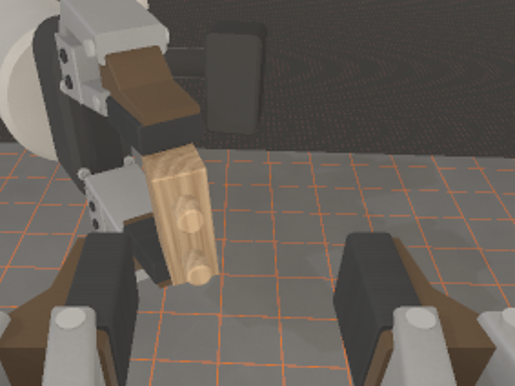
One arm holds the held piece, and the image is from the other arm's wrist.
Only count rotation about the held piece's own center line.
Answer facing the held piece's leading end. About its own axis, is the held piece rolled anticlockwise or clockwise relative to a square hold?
Anticlockwise
